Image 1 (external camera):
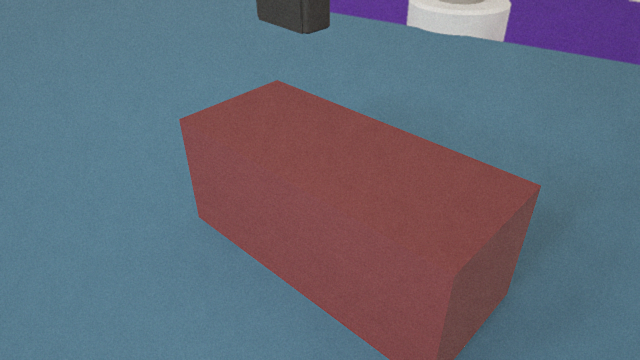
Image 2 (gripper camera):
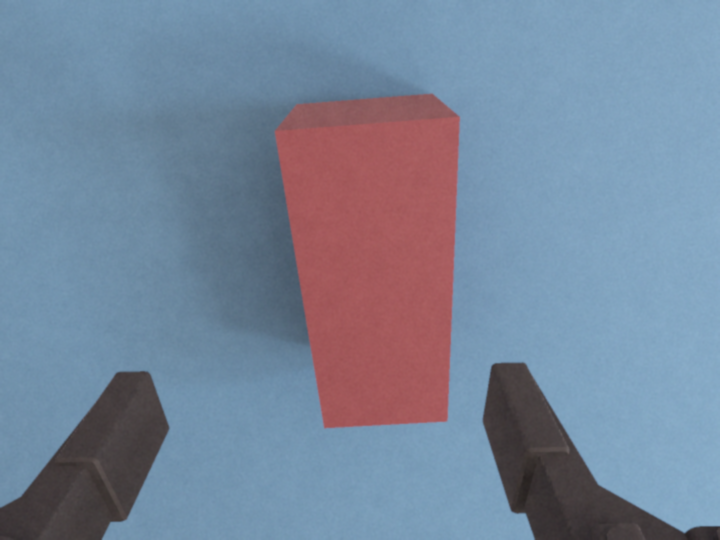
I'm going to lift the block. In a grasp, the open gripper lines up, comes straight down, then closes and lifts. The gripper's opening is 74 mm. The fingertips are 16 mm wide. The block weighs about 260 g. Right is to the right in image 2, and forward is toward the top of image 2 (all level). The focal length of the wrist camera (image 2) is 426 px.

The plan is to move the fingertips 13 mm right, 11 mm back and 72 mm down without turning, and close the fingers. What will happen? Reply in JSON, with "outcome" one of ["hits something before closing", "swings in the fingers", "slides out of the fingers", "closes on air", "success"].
{"outcome": "success"}

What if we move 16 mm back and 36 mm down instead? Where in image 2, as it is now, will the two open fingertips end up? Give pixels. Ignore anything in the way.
(218, 350) and (448, 345)

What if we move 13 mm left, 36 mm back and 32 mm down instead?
(184, 405) and (406, 400)
